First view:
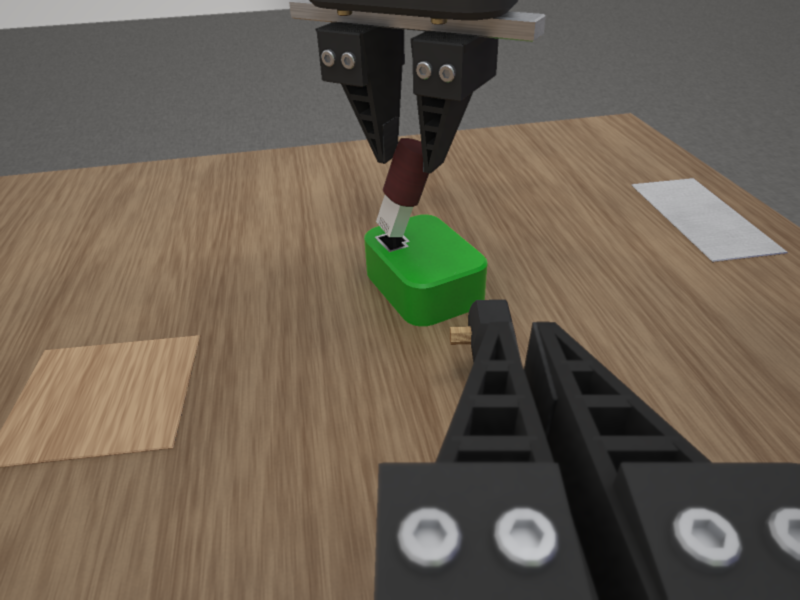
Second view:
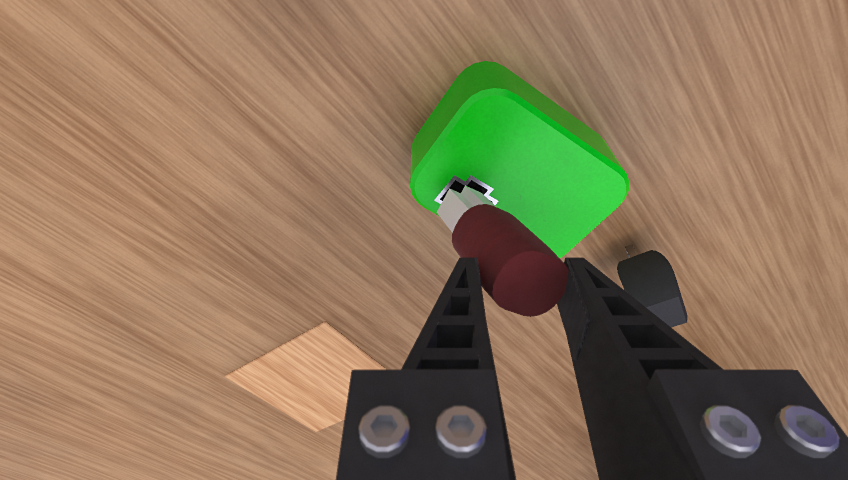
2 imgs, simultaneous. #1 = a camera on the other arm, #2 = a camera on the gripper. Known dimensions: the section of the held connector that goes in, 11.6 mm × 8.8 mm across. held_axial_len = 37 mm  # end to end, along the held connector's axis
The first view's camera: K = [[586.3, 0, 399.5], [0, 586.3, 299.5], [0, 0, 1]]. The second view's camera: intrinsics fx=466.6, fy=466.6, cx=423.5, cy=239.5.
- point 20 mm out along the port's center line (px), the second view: (472, 250)
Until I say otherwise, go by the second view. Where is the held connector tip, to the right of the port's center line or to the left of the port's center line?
left
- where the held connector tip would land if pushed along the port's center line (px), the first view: (389, 239)
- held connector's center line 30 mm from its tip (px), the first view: (411, 163)
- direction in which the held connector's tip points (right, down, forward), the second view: [-0.27, -0.43, 0.86]
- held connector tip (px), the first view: (389, 229)
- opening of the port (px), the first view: (391, 241)
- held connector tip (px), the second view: (462, 208)
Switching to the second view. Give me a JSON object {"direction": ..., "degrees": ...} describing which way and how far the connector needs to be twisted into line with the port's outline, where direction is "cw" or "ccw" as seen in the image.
{"direction": "cw", "degrees": 3}
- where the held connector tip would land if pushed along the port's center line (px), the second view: (461, 197)
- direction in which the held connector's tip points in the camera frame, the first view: [-0.30, 0.79, 0.54]
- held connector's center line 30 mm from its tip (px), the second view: (515, 266)
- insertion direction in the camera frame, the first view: [0.03, 0.80, 0.60]
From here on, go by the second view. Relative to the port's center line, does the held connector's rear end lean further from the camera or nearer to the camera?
nearer
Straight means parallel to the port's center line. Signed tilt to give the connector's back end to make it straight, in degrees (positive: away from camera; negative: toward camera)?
+9°
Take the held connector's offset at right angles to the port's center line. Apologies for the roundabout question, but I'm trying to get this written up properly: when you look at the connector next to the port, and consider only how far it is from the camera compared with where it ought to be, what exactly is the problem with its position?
It's too close to the camera
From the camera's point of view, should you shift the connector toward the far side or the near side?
The far side
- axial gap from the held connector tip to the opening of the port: 4.9 mm
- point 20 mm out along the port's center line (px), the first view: (389, 198)
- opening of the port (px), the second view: (466, 200)
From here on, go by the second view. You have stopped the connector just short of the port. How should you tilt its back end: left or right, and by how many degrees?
Left, 17°
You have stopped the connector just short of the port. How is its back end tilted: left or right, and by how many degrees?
Right, 17°
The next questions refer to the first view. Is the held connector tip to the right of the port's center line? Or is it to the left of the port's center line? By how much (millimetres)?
left, 0.7 mm
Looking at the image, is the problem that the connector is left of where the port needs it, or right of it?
It's left of it.
